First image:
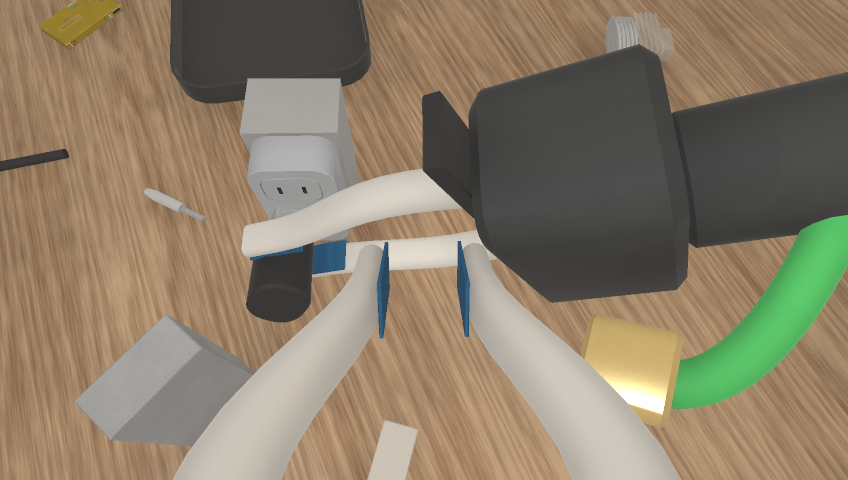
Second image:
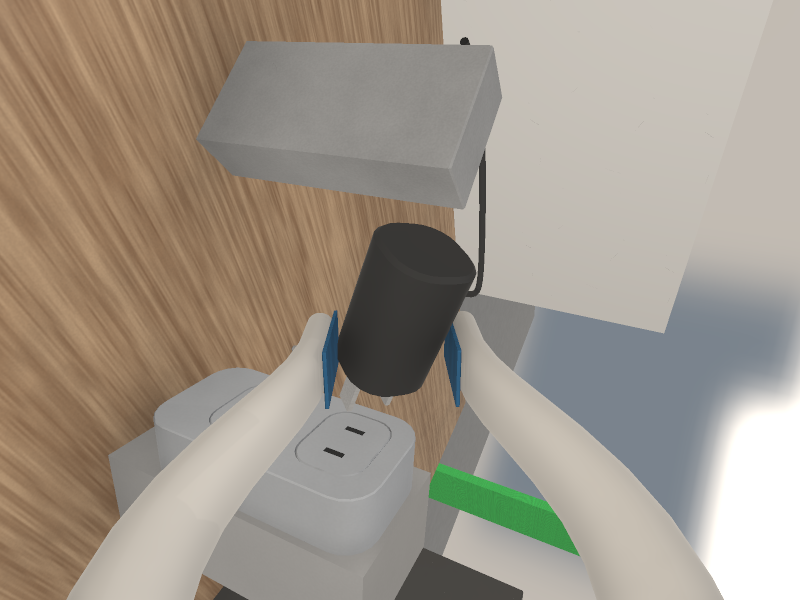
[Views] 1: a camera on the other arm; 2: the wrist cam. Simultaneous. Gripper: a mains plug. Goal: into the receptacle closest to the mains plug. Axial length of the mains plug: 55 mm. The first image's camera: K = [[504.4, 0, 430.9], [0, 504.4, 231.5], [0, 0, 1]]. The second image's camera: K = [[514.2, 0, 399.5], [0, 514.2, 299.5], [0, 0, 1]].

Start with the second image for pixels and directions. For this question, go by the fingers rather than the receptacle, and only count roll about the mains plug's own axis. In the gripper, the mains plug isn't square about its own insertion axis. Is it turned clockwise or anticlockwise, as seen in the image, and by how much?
anticlockwise, 25°
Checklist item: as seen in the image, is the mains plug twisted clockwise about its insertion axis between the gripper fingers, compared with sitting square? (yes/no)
No
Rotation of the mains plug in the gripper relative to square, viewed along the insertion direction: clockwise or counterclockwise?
Counterclockwise
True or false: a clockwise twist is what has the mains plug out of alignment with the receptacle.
True
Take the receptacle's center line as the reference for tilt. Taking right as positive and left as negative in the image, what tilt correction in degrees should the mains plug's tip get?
14°
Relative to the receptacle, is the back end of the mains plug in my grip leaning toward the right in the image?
Yes
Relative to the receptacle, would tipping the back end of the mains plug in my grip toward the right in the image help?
No
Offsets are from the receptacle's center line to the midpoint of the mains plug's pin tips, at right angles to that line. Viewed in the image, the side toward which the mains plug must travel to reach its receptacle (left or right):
Left
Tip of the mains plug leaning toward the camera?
No
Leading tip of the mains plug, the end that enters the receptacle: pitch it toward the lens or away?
Toward the lens
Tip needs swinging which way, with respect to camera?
Toward the camera.
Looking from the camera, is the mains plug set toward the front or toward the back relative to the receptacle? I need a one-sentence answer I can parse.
It is set toward the front.
